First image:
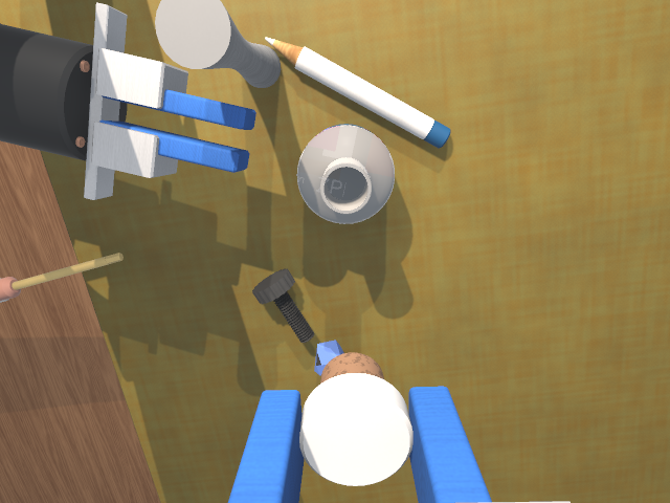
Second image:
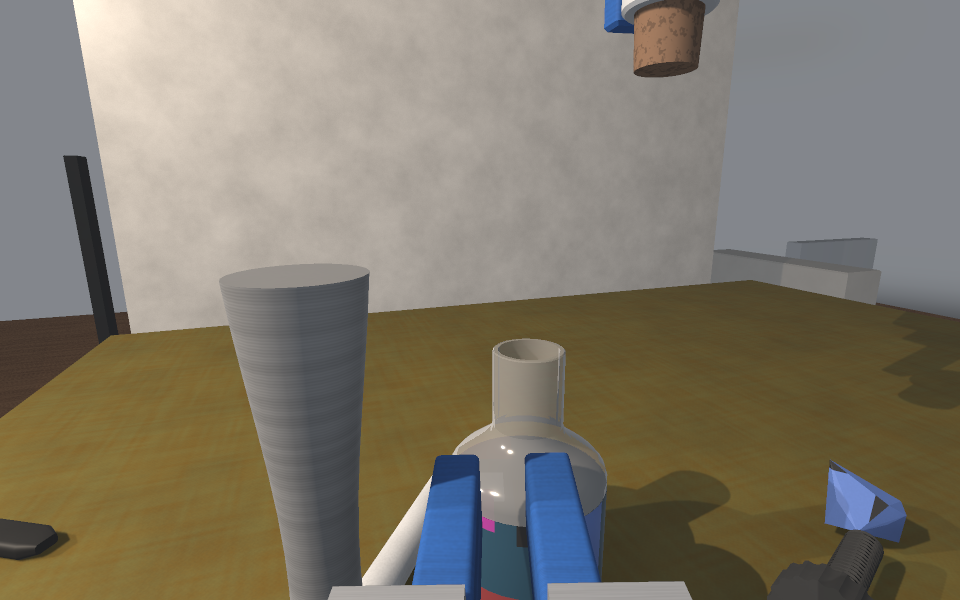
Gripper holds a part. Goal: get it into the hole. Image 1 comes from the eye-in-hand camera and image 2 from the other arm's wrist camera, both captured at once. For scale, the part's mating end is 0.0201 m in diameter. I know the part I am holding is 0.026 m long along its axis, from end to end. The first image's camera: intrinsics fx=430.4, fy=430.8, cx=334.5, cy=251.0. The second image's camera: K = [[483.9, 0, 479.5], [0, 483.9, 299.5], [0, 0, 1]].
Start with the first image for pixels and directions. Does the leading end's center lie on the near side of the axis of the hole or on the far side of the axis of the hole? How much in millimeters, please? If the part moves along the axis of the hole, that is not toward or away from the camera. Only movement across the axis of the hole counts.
43.4 mm to the far side

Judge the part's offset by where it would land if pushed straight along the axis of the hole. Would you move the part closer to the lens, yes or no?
Yes

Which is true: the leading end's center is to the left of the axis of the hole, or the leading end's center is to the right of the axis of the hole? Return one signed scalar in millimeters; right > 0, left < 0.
0.7

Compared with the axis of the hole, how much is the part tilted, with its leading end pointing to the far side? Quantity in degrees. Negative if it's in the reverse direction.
0
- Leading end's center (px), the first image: (352, 380)
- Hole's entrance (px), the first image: (346, 189)
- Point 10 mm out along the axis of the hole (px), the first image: (346, 192)
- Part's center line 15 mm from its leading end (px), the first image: (354, 412)
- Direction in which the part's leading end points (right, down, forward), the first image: [0.00, -0.30, 0.95]
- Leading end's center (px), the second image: (665, 70)
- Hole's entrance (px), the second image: (528, 349)
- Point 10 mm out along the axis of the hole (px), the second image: (529, 320)
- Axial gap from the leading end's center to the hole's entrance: 87.9 mm
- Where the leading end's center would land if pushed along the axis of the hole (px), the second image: (645, 339)
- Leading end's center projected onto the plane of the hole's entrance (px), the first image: (349, 276)
